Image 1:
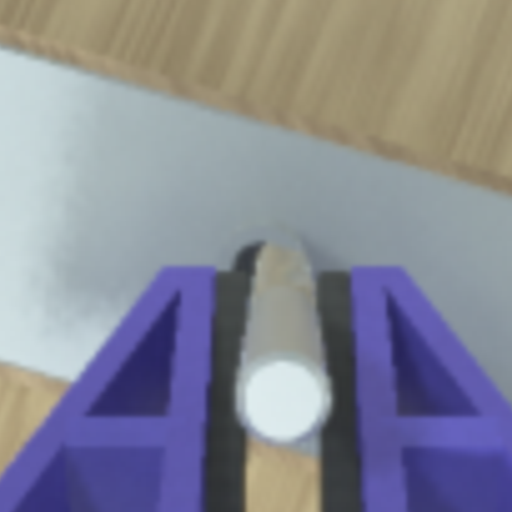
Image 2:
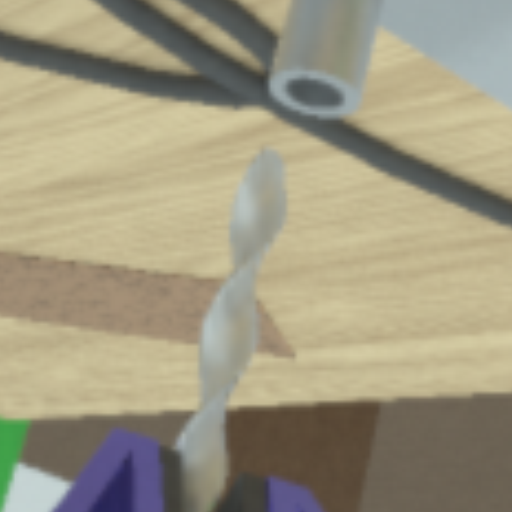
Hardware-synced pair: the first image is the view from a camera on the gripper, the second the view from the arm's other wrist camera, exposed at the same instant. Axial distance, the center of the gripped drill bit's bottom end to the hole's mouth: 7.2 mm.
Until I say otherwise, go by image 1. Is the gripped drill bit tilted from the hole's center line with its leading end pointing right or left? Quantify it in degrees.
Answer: 0°
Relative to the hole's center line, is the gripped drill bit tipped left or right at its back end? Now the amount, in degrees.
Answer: 0°
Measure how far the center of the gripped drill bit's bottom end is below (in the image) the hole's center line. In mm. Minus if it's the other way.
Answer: -1.1
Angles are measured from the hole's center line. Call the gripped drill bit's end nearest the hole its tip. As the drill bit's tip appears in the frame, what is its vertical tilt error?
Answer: Tip tilted up
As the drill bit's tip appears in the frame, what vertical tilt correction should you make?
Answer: Tip tilted down
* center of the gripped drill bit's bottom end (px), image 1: (282, 265)
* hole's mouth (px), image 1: (261, 271)
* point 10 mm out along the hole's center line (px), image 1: (259, 280)
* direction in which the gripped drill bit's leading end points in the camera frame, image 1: [0.00, 0.05, 1.00]
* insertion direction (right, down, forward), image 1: [0.00, 0.09, 1.00]
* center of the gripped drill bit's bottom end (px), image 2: (271, 160)
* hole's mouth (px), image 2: (314, 93)
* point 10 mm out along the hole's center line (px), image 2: (290, 193)
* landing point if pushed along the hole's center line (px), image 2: (289, 90)
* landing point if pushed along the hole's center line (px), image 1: (282, 260)
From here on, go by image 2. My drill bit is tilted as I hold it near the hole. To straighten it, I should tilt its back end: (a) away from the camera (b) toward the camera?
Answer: a
